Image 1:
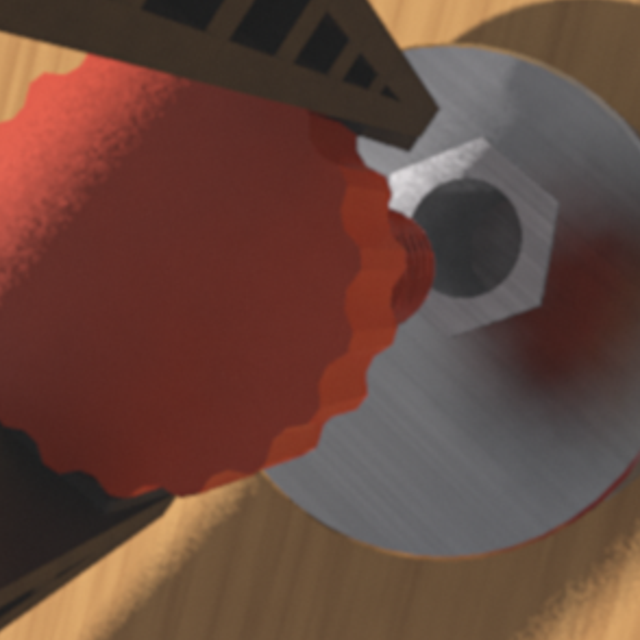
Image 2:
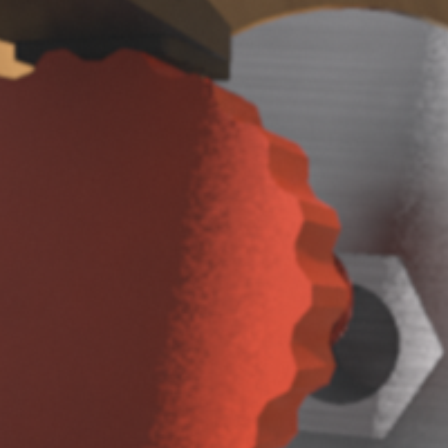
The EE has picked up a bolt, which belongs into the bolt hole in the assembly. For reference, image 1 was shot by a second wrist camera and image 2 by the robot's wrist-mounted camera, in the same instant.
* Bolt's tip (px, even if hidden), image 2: x=292, y=298
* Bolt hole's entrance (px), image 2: x=339, y=343
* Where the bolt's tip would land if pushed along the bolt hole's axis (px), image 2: x=339, y=297
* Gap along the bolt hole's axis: 30 mm
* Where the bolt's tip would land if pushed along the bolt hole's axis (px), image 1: x=438, y=274
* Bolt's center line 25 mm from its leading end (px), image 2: x=234, y=294
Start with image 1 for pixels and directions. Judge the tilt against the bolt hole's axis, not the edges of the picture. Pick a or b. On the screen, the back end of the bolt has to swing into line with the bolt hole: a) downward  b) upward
b
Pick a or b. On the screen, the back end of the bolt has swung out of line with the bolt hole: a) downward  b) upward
a
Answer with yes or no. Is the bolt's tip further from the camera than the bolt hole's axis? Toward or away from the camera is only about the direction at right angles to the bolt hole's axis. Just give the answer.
Yes
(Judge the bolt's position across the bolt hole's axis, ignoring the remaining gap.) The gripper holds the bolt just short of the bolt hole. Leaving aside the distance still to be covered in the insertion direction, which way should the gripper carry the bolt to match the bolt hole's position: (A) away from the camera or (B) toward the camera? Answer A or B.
B
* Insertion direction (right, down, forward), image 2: [0.20, 0.00, 0.98]
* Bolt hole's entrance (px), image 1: x=463, y=238
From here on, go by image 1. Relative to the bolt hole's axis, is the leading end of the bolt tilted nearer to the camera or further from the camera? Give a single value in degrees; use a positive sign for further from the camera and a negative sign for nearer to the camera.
1
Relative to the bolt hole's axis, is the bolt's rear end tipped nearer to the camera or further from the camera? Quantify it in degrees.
1 degree nearer
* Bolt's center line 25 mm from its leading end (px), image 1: x=312, y=268
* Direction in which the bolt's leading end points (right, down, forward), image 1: [0.28, -0.01, 0.96]
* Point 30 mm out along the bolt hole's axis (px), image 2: x=293, y=351
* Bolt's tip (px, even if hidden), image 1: x=376, y=267
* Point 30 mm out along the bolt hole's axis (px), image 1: x=405, y=225
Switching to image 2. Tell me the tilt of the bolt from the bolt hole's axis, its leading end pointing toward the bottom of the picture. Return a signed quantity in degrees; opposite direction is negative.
1
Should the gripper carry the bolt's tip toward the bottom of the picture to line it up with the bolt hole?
Yes
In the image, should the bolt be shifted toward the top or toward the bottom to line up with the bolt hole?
Toward the bottom
